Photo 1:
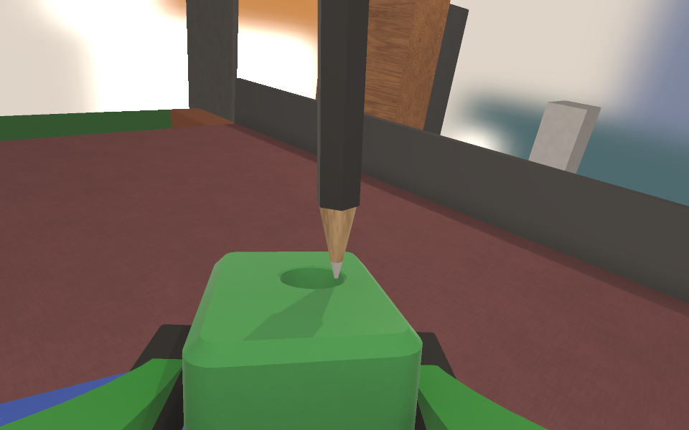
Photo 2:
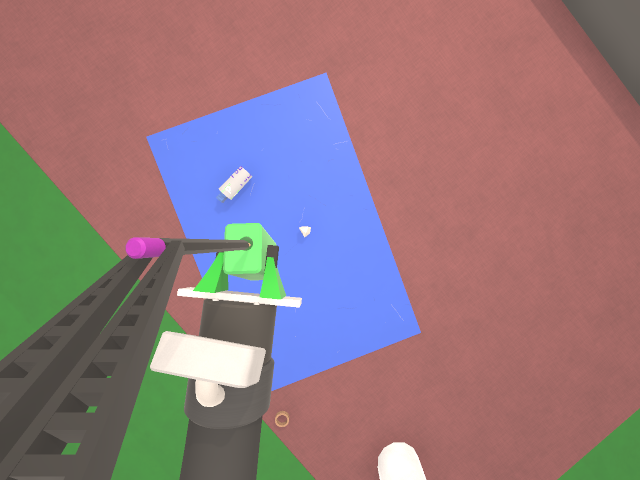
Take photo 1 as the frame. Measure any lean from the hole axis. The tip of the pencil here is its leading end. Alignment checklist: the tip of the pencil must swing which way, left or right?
left

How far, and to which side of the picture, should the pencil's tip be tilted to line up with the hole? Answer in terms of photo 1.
2° to the left

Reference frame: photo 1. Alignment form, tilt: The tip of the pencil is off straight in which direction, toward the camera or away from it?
The tip is off straight by 12° away from the camera.

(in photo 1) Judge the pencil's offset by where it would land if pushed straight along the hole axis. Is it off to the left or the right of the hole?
right

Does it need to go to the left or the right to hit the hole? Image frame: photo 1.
left

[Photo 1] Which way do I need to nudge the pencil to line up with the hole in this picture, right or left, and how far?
Left, 4.4 mm
